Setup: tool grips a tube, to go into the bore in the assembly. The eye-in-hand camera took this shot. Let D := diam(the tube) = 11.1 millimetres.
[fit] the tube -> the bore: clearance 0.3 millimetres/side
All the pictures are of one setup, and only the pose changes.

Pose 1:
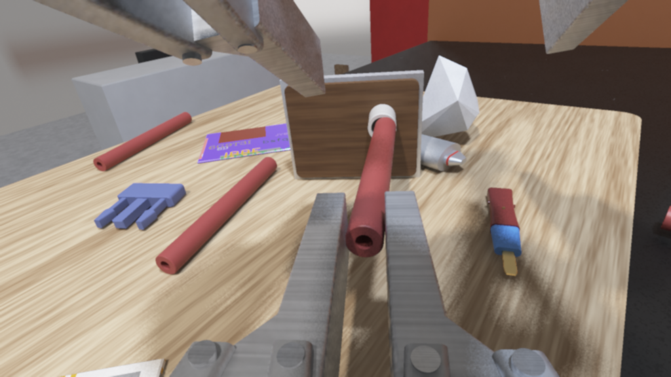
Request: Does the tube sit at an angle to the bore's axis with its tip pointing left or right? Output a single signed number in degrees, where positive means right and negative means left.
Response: 3
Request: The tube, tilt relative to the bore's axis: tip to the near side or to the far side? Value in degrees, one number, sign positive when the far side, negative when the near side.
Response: 3
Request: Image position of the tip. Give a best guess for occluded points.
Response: (385, 127)
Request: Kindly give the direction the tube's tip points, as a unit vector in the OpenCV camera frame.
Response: [0.18, -0.46, 0.87]
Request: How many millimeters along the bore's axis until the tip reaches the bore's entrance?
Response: 1 mm

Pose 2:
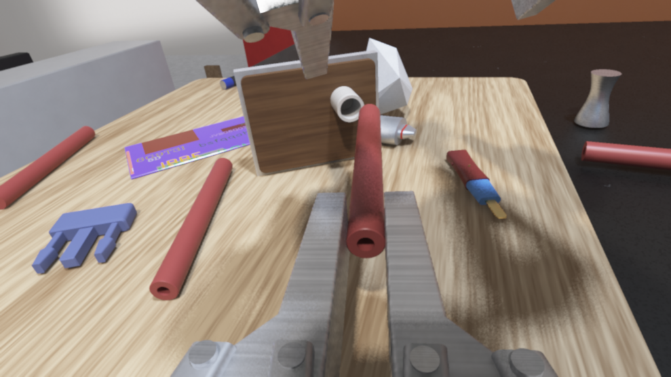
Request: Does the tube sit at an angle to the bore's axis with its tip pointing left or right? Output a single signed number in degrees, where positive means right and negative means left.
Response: 18
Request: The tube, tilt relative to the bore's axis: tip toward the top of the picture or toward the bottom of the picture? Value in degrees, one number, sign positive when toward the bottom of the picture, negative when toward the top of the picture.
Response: -1
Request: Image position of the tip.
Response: (369, 114)
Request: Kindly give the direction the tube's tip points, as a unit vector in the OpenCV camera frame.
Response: [0.09, -0.52, 0.85]
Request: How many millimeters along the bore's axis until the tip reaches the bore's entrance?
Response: 11 mm

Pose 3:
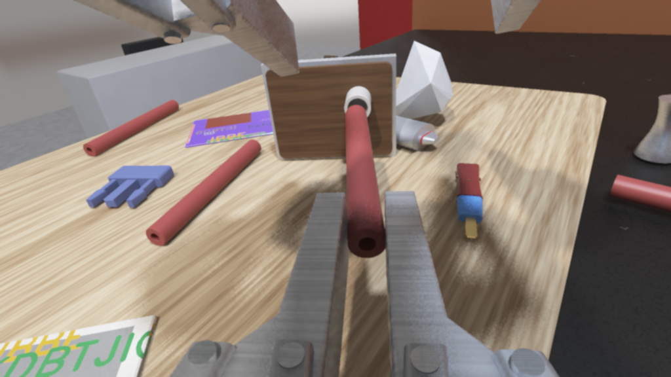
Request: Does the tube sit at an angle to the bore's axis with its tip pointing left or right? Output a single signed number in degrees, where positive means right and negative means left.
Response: -4
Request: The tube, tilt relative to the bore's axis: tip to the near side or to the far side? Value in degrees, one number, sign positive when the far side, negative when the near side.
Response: 1
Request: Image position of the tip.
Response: (355, 115)
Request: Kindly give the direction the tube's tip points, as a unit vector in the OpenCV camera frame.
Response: [0.02, -0.52, 0.85]
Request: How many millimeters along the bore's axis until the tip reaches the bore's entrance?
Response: 17 mm

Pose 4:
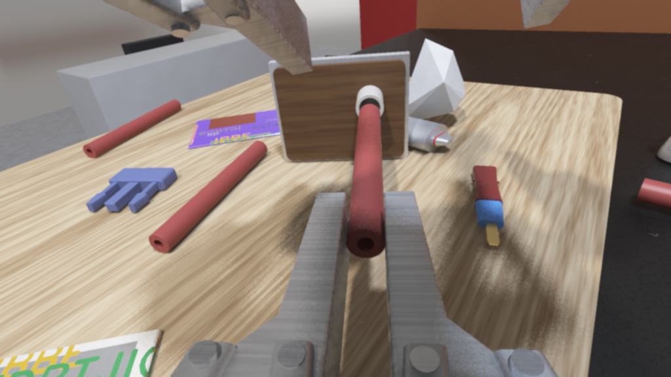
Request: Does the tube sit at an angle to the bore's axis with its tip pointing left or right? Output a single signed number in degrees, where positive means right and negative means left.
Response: 0
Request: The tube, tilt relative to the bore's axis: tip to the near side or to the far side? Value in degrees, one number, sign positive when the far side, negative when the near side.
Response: 0
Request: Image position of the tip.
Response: (369, 114)
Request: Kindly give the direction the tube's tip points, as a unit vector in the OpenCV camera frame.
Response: [0.09, -0.52, 0.85]
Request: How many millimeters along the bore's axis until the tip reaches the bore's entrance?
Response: 9 mm

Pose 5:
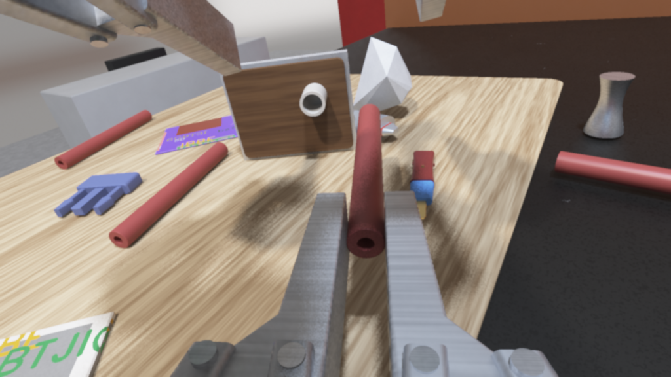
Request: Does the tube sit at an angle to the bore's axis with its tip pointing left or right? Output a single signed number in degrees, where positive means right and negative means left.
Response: 2
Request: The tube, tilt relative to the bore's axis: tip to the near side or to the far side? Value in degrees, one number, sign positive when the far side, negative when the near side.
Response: -1
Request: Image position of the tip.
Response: (369, 114)
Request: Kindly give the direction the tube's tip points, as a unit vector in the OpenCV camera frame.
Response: [0.09, -0.52, 0.85]
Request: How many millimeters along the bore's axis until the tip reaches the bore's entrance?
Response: 24 mm
